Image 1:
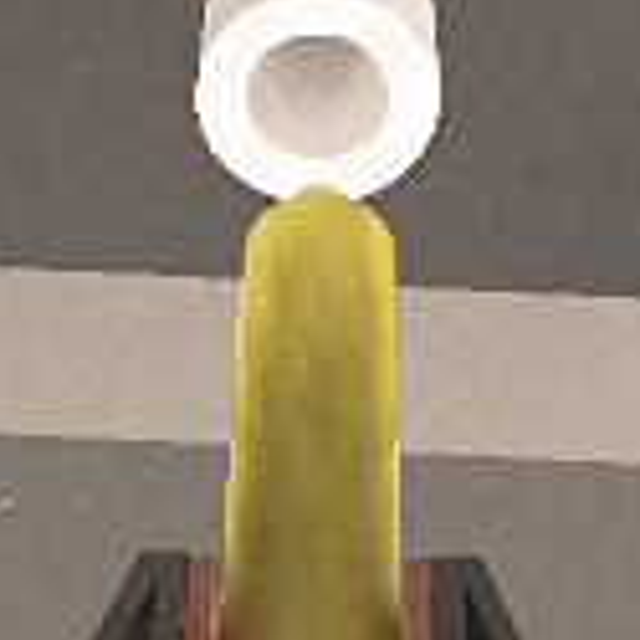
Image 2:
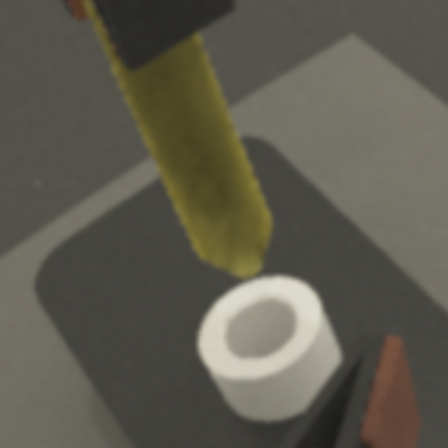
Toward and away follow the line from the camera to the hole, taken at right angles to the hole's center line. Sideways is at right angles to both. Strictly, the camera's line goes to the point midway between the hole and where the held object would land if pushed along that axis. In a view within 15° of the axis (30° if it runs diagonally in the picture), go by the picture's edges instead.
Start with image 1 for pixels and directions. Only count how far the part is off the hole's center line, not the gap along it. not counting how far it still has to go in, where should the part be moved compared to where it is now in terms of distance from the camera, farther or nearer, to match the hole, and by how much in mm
nearer, 2.4 mm
